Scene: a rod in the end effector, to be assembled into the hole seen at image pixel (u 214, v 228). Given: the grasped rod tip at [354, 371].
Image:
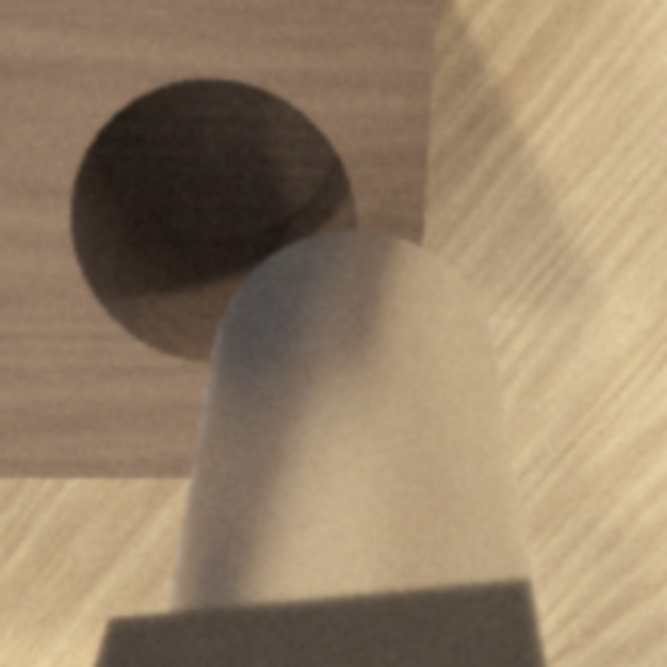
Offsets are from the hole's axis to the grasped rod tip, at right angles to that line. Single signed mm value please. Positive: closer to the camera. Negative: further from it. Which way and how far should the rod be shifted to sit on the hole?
10.7
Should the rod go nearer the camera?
Yes
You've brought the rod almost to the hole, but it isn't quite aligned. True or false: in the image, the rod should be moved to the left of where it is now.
True
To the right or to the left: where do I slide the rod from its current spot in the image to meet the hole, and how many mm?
To the left, 12.7 mm
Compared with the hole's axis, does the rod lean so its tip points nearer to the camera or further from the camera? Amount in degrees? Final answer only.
0 deg
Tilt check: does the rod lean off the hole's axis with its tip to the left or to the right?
Right
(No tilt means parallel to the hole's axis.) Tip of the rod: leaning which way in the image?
Right
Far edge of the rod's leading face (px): [356, 497]
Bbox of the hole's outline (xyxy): [70, 79, 356, 362]
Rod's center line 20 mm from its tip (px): [353, 470]
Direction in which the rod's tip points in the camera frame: [0.00, -0.61, 0.79]
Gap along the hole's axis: 9.3 mm
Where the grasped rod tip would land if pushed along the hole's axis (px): [349, 332]
